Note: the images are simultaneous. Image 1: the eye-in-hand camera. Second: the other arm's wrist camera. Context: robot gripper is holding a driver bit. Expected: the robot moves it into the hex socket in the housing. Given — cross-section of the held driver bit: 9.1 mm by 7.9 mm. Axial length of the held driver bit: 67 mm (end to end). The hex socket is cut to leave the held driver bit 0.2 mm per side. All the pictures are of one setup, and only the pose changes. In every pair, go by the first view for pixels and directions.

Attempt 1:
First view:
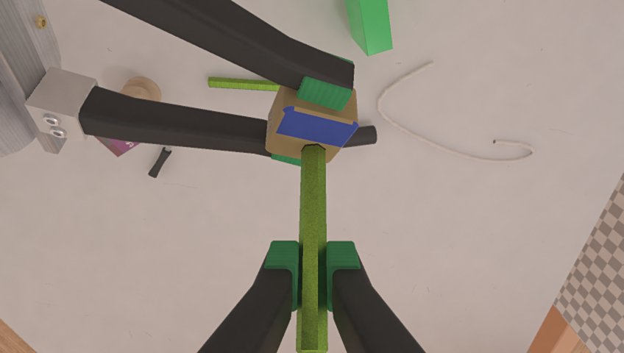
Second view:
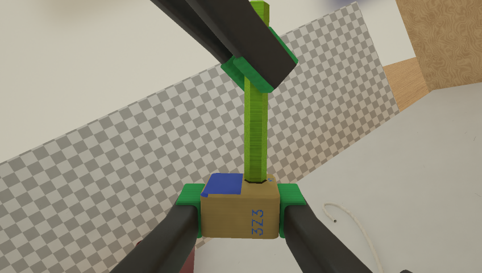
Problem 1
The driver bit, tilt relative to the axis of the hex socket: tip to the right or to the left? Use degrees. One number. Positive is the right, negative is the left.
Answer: +0.2
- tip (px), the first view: (313, 150)
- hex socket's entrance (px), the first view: (313, 150)
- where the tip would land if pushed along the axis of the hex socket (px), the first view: (313, 150)
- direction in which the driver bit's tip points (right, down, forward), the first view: [0.01, -0.87, 0.49]

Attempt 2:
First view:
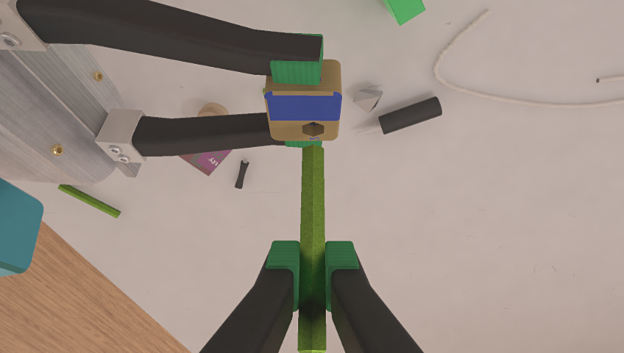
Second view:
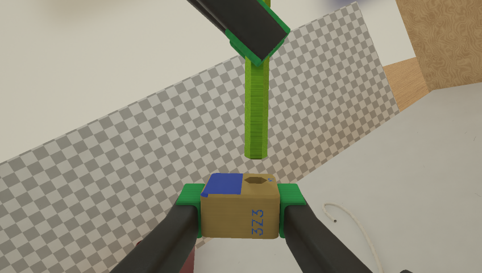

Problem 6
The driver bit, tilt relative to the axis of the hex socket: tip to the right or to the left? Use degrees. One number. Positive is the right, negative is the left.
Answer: 0.0
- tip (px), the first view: (313, 150)
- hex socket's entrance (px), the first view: (313, 129)
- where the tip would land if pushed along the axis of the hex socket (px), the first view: (313, 129)
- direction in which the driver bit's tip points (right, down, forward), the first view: [0.01, -0.88, 0.48]

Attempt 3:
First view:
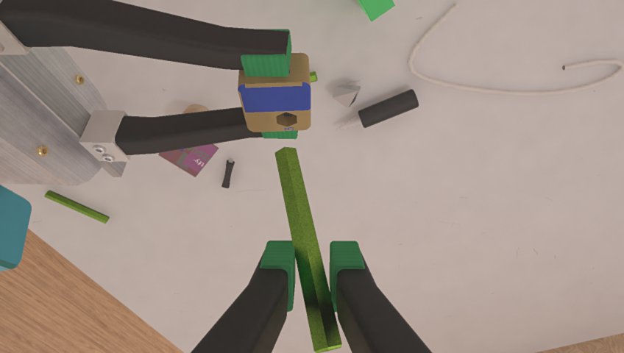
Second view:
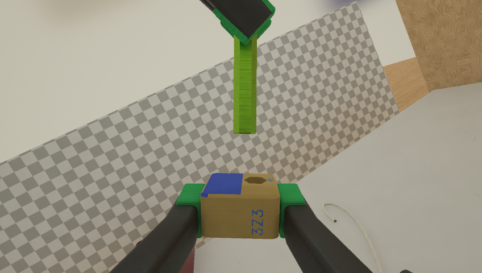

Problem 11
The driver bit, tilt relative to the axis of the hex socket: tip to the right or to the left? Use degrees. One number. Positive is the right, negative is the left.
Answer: -9.6
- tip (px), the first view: (285, 152)
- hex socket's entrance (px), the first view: (286, 119)
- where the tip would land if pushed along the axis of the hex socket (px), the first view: (285, 112)
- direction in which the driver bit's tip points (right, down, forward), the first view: [-0.21, -0.85, 0.48]
